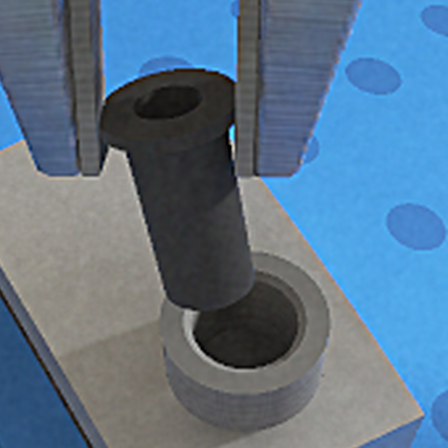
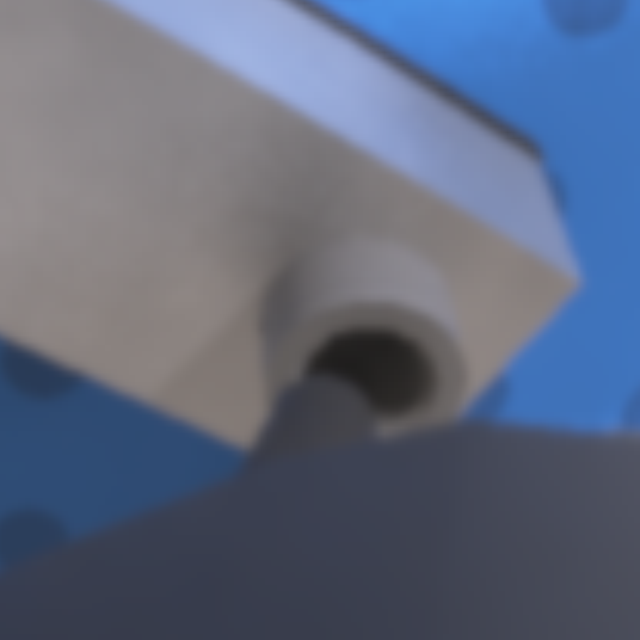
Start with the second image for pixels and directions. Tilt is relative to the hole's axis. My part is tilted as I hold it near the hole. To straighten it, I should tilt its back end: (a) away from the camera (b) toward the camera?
a

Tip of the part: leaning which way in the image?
Right

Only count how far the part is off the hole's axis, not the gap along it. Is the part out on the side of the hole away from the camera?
No

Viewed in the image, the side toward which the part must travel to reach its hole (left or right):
Right

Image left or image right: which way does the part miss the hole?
Image left

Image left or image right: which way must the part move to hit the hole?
Image right
